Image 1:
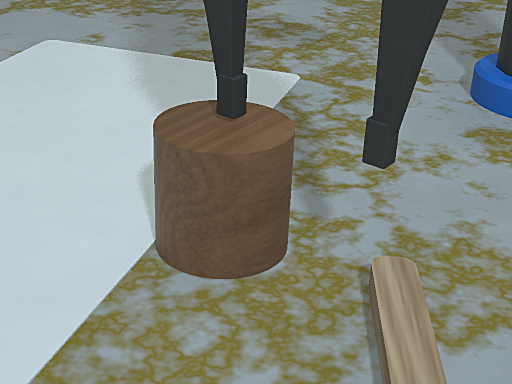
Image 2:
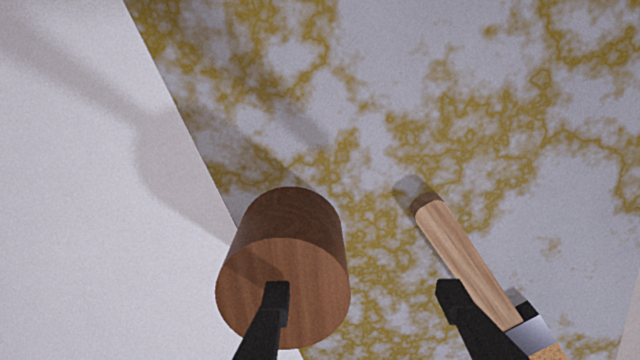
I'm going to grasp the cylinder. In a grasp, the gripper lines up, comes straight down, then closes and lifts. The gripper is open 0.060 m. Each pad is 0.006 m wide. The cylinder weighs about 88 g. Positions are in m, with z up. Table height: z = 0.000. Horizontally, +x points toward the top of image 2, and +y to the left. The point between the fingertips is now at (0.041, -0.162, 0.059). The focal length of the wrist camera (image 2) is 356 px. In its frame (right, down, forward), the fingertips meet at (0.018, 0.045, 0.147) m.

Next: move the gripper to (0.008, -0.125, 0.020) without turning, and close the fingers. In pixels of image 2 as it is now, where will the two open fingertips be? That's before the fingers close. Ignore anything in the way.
(227, 294) and (337, 292)

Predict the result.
It slips out as the fingers close.

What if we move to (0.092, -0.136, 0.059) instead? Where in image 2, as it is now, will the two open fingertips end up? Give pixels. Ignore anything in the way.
(213, 171) and (379, 169)

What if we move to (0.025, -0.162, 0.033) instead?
(293, 281) and (414, 279)

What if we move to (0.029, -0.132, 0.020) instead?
(237, 262) and (351, 260)

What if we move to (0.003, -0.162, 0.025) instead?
(296, 306) and (407, 304)

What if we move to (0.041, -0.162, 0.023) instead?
(294, 244) and (413, 242)

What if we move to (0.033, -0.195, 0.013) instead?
(357, 245) and (468, 244)
